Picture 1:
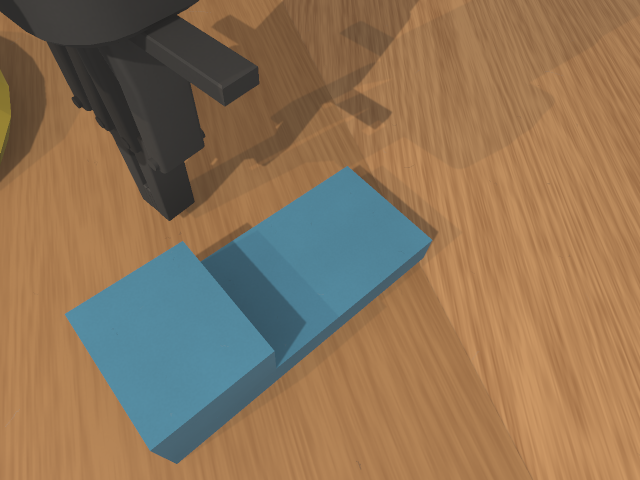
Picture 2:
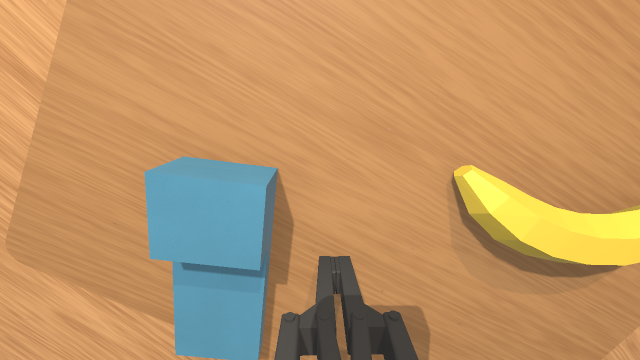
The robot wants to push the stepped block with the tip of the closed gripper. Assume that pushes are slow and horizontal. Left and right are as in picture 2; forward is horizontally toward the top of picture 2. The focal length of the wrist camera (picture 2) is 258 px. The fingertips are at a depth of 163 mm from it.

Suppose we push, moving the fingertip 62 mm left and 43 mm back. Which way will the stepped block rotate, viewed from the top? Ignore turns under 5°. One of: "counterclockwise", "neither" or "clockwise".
clockwise
